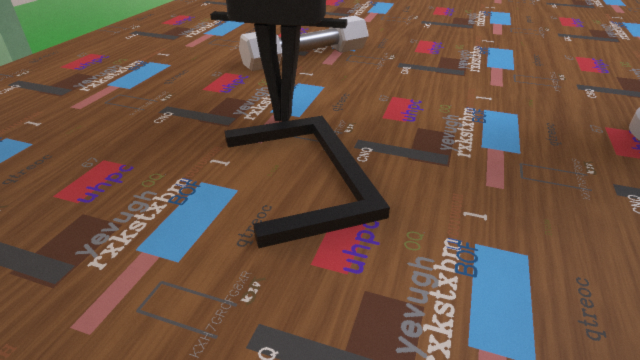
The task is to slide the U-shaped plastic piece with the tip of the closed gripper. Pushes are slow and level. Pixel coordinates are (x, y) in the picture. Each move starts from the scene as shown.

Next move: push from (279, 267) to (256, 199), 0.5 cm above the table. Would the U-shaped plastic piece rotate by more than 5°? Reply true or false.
true

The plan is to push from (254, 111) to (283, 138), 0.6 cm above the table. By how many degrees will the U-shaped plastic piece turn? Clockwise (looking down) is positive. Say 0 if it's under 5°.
0

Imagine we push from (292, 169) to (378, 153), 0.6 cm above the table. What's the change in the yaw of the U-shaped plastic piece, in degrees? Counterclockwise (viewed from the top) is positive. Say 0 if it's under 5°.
0

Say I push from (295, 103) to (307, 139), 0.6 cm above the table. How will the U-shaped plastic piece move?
It slides along with almost no turn.

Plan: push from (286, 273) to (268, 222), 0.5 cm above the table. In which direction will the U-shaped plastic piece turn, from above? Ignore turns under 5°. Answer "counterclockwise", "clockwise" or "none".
clockwise

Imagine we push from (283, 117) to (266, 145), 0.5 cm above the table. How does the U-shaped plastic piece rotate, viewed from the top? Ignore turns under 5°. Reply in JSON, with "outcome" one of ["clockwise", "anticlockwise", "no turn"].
{"outcome": "anticlockwise"}

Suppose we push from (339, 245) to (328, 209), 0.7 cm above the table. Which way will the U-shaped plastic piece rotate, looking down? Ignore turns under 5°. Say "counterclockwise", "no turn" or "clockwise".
no turn

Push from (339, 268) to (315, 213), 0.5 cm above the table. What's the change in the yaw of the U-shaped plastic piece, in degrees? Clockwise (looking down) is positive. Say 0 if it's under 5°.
0

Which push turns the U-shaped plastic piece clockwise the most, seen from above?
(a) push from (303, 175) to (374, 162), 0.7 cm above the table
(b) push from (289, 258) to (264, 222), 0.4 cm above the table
(b)
